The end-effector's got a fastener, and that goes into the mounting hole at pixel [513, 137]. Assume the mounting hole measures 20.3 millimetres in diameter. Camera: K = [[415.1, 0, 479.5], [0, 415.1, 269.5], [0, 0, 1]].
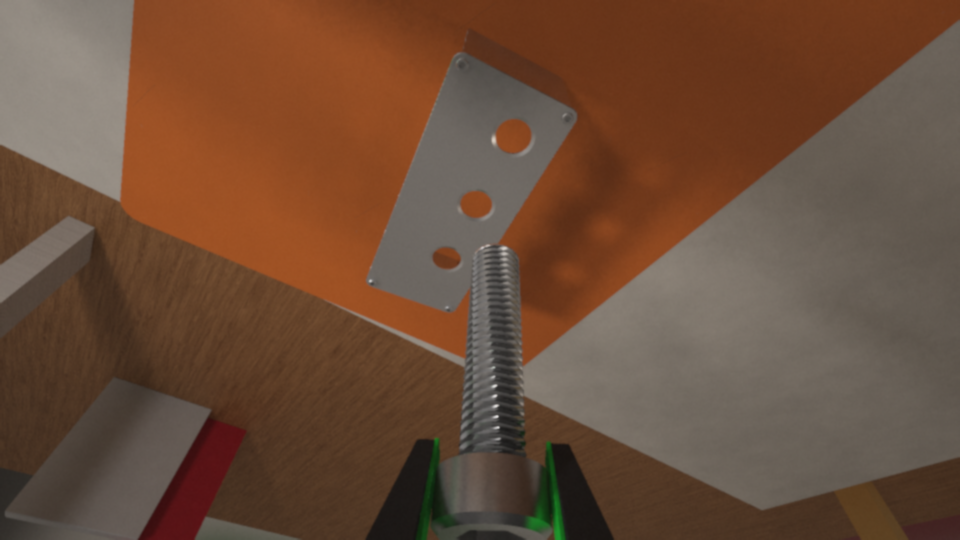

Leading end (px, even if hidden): (495, 259)
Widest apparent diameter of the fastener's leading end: 43 px
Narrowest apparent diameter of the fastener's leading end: 31 px
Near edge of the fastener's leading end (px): (494, 243)
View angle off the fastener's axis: 43°
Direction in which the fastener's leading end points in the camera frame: [0.04, -0.71, 0.71]
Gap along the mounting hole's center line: 88 mm
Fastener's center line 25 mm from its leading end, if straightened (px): (494, 302)

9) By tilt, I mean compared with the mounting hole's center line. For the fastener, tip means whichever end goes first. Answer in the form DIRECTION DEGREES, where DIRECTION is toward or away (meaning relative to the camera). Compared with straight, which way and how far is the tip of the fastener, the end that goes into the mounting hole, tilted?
toward 3

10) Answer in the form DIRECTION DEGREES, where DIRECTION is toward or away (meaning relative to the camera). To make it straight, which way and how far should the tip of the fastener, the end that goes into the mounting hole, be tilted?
away 3

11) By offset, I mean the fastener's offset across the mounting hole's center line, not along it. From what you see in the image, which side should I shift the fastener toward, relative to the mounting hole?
The right

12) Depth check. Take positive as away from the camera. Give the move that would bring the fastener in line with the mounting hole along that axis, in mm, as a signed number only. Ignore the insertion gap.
-15
